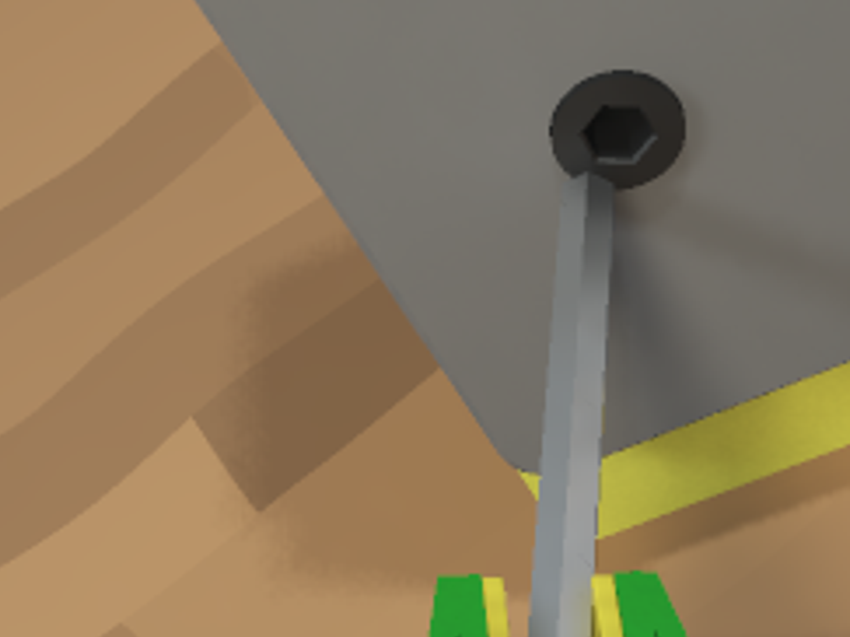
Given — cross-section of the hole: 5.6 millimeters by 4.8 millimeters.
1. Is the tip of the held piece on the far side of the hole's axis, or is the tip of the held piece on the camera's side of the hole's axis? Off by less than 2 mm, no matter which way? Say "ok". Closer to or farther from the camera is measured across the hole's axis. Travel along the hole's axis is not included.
far side
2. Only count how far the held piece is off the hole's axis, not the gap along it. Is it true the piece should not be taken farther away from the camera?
Yes
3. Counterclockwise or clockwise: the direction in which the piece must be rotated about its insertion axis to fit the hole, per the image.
counterclockwise
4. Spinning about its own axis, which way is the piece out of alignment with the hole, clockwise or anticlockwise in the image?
It's out clockwise.
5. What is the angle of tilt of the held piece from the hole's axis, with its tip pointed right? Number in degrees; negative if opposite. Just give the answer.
7
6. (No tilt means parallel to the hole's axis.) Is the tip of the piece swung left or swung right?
It's swung right.
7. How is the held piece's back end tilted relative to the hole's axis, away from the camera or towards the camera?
away
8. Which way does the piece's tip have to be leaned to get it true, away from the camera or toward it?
Away
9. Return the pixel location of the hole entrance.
[618, 135]
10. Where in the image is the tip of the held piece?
[588, 192]
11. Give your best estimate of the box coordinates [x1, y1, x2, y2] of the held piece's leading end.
[562, 170, 614, 214]
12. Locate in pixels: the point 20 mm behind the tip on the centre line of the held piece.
[577, 361]
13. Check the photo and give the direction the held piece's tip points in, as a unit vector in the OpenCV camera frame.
[0.10, -0.73, 0.68]
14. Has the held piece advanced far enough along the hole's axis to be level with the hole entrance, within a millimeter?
yes
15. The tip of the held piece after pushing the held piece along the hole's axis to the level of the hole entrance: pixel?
[588, 189]
